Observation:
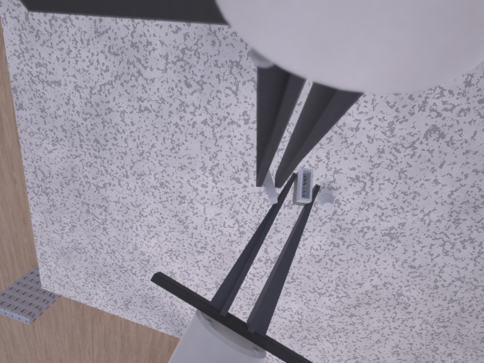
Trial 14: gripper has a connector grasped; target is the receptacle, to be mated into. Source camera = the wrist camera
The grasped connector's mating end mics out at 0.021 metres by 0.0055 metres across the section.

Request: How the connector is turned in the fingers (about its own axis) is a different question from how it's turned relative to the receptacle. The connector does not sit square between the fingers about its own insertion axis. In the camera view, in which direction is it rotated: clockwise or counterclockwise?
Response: Counterclockwise
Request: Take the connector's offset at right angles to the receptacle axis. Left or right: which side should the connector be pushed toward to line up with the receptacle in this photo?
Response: right
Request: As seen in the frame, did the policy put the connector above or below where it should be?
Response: Below
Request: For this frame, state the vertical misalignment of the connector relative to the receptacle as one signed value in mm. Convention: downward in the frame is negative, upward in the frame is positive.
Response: -5.2 mm
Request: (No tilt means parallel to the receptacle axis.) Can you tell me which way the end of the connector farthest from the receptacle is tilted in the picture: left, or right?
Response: Left
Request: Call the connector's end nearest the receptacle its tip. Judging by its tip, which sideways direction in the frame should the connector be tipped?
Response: Left
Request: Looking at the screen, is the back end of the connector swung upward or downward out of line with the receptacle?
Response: upward
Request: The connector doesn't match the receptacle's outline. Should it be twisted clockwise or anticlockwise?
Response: clockwise
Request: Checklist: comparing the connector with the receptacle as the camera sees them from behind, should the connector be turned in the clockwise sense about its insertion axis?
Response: Yes
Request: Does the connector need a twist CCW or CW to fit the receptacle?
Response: It needs a 22° twist CW.
